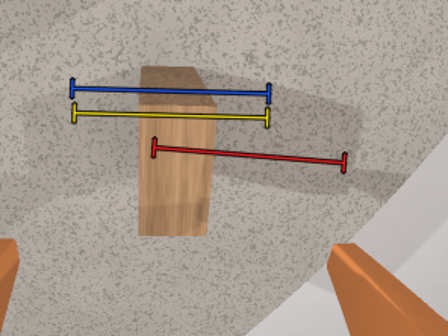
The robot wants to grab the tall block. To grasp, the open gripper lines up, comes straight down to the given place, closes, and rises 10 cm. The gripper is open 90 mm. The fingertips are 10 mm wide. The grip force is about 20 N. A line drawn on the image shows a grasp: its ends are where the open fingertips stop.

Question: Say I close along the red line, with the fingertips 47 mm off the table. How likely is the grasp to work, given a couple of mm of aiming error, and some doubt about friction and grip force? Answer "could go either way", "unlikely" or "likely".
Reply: unlikely
